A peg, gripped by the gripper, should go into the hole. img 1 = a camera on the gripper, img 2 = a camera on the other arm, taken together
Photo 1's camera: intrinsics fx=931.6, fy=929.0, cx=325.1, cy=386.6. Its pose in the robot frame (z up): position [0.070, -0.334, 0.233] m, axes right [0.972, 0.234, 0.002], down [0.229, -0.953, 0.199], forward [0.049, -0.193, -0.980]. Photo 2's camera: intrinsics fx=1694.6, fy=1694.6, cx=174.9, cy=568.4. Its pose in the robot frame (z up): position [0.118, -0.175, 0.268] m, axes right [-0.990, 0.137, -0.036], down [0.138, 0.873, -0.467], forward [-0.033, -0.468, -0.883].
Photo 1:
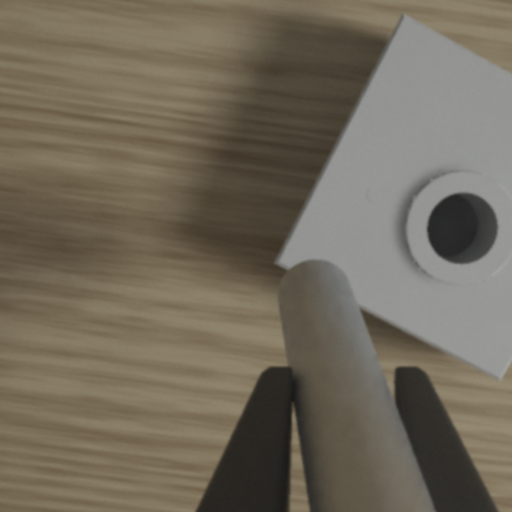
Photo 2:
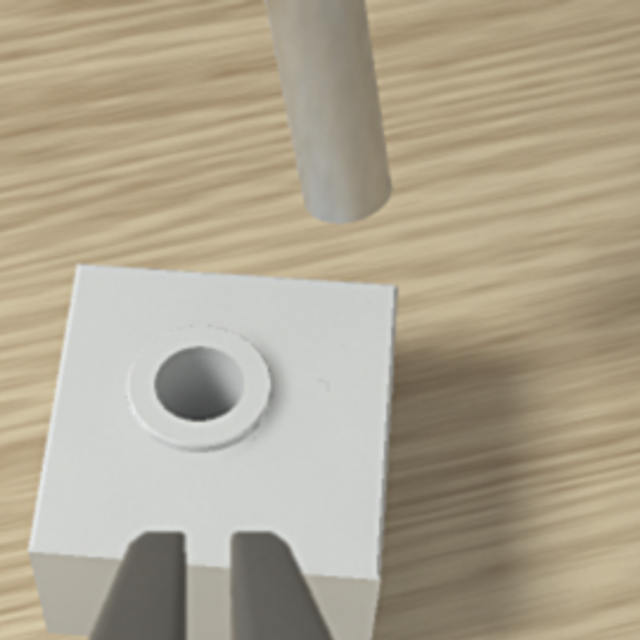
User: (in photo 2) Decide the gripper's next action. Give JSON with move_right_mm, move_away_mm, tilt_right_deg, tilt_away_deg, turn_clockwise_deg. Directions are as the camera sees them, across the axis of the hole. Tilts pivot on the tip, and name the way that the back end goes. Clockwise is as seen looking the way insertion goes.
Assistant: {"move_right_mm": -23.6, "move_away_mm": -23.7, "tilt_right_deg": 11, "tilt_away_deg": -10, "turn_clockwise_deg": 0}
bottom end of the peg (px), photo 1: (314, 294)
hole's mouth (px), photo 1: (462, 228)
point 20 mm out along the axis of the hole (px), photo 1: (477, 231)
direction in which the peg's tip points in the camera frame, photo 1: [-0.10, -0.42, 0.90]
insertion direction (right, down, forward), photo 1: [0.00, -0.20, 0.98]
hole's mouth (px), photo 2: (199, 383)
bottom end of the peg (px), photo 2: (347, 193)
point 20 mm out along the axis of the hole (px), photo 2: (196, 311)
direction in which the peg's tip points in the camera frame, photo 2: [0.21, 0.61, 0.76]
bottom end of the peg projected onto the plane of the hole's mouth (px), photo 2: (341, 271)
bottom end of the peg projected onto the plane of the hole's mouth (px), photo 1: (315, 285)
